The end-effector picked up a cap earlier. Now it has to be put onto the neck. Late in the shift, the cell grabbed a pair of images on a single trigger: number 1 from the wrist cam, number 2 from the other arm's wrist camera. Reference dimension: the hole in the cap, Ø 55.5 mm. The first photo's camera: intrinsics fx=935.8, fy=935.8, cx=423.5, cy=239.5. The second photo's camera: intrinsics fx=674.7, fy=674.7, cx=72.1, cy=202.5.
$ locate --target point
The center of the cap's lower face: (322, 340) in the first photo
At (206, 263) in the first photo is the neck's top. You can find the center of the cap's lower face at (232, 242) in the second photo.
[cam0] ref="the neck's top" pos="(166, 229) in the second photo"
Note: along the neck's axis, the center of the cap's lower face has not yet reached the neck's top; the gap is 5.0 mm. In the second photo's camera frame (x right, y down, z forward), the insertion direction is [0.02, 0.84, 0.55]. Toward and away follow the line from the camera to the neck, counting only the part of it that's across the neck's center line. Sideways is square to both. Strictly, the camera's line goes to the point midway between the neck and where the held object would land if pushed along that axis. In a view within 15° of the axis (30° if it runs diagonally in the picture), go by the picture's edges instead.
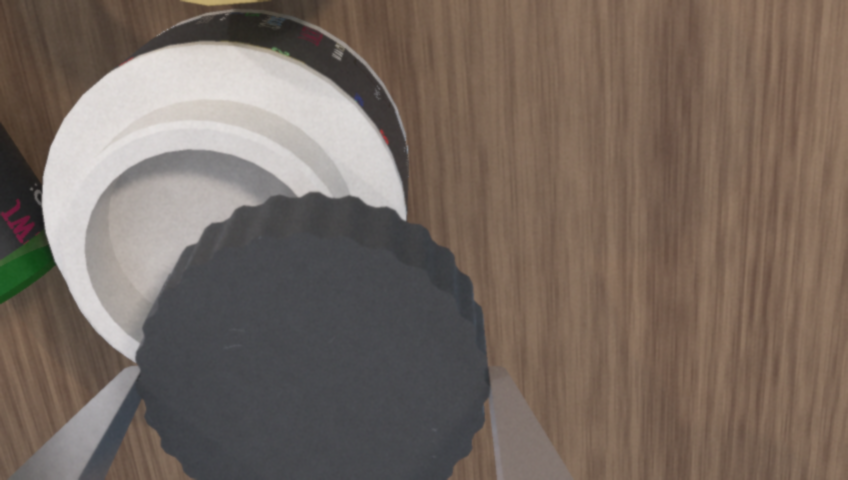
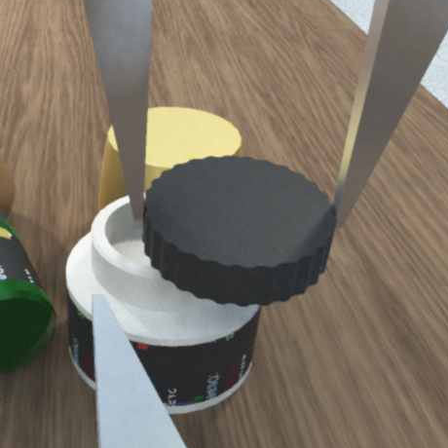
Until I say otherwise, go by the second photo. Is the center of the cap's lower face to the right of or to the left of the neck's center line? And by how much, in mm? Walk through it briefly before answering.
Leading end at (232, 242), neck at (166, 229)
Gap along the axis ≈ 5.0 mm
Pushed straight on, it lands at (231, 254)
Its miss has a component of 66.8 px to the right
Scale that way ≈ 2.9 px/mm
Offset = 66.8 / 2.9 = 23.0 mm
Final answer: 23.0 mm right

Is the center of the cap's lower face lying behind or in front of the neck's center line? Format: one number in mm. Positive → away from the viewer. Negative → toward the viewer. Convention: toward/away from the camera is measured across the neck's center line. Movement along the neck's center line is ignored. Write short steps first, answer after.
The second photo: leading end at (232, 242), neck at (166, 229)
The first photo: leading end at (322, 340), neck at (206, 263)
Let g be the gap along the axis, d the offset away from the second photo's camera, and s the offset to the right in the second photo
s ≈ 23.0 mm
In the second photo it looks -2.8 mm out along the axis: 0.82 g + 0.58 d - 0.03 s = -2.8
In the first photo it looks 3.7 mm out along the axis: 0.48 g - 0.82 d - 0.32 s = 3.7
Solving: g = 4.9 mm, d = -10.6 mm
Final answer: -10.6

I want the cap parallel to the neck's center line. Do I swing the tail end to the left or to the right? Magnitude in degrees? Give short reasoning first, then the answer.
Leading end at (232, 242)
10 mm back along its center line: (235, 219)
If it were straight, that would be at (236, 218)
The difference has a component of 0.0 px to the left
At about 3.12 px/mm, that's 0.0 / 3.12 = 0.0 mm
Its tail end leans asin(0.0 / 10) = 0° that way
Final answer: 0°

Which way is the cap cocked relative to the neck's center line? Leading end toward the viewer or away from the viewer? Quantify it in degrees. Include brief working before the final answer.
Leading end at (232, 242)
10 mm back along its center line: (235, 219)
If it were straight, that would be at (236, 218)
The difference has a component of 0.9 px toward the viewer
At about 1.7 px/mm, that's 0.9 / 1.7 = 0.5 mm
Its tail end leans asin(0.5 / 10) = 3° that way, so its leading end points away from the viewer
Final answer: 3° away
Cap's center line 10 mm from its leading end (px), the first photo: (316, 371)
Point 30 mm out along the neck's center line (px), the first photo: (164, 346)
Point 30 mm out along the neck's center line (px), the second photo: (171, 156)
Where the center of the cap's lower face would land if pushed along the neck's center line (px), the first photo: (325, 327)
